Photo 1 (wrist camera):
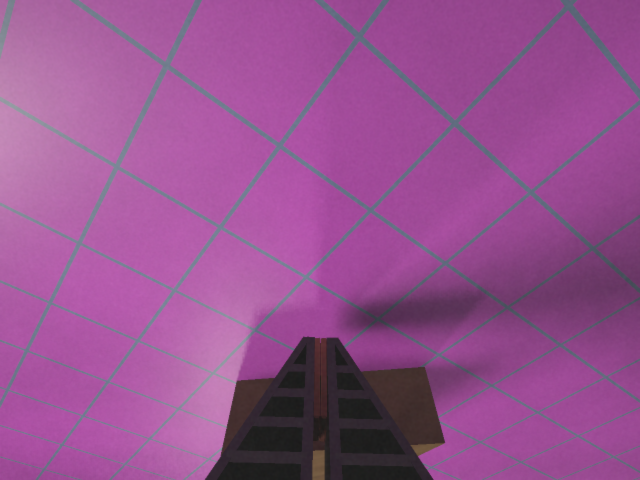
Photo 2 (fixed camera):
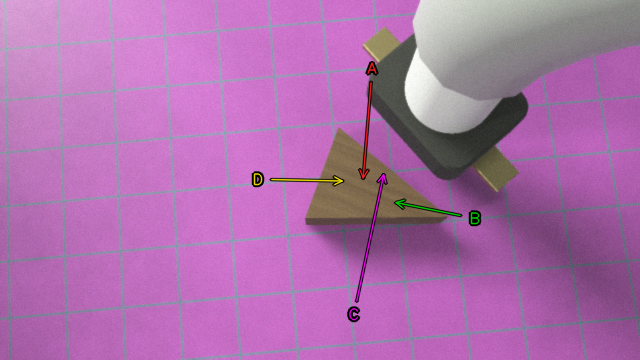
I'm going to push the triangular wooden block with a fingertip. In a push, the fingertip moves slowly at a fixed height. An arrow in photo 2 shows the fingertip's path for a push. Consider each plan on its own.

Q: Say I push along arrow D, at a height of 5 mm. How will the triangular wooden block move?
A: It slides, and turns clockwise by about 10° (seen from above).

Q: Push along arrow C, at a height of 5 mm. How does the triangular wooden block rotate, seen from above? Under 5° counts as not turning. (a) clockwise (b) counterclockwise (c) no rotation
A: b
